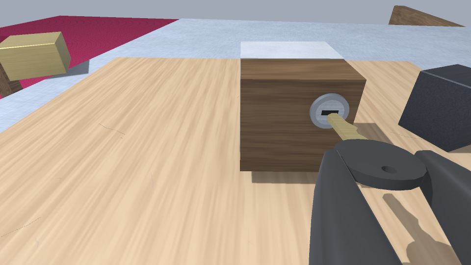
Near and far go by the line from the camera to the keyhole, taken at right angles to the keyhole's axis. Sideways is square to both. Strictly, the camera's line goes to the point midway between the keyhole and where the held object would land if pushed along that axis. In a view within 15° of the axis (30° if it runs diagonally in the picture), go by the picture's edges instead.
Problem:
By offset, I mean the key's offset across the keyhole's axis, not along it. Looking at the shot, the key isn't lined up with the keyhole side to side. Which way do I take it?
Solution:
Left
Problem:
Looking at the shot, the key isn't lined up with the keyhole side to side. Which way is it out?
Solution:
Right
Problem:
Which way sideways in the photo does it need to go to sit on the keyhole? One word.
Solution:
left
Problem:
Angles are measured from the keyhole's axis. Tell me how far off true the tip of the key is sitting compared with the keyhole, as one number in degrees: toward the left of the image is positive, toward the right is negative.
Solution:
4°
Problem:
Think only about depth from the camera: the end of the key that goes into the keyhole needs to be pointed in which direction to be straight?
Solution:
Toward the camera
